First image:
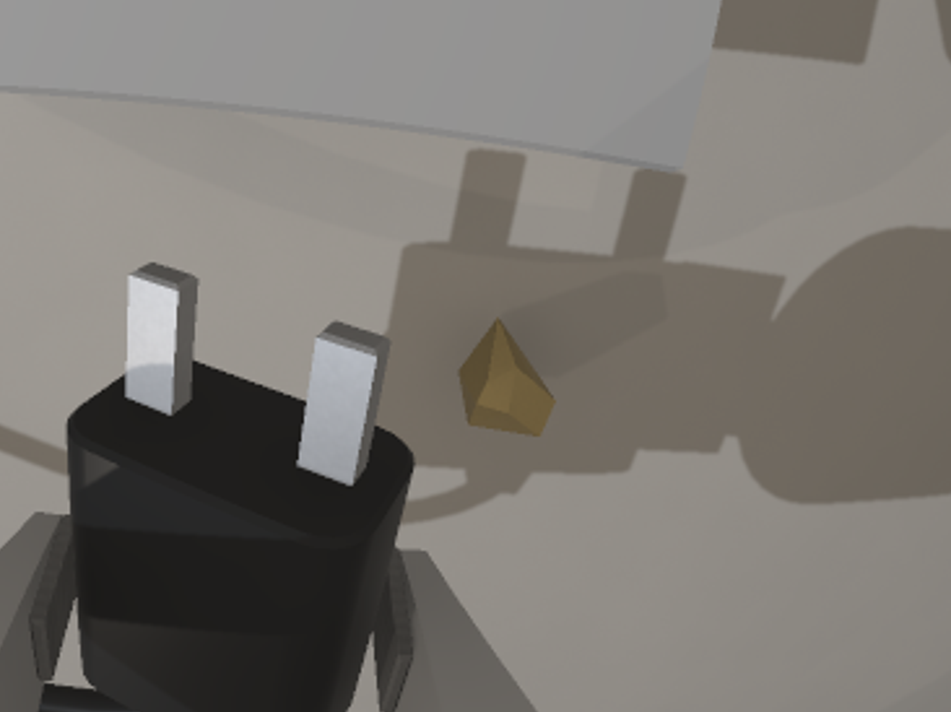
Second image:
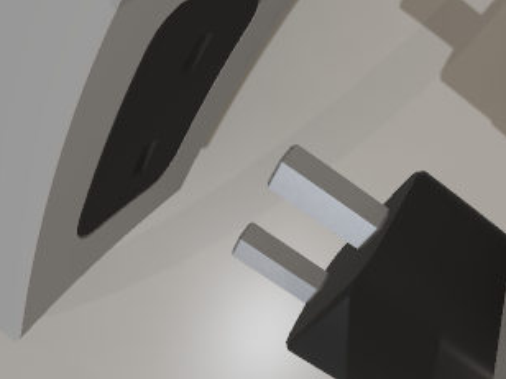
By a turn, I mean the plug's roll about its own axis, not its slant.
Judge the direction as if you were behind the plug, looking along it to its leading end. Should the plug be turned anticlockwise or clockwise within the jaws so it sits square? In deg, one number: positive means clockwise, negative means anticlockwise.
26

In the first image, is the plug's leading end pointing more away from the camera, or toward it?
toward

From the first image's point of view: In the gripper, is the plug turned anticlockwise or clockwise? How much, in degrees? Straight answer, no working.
clockwise, 26 degrees

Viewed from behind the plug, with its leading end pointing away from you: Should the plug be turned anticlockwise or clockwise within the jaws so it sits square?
clockwise
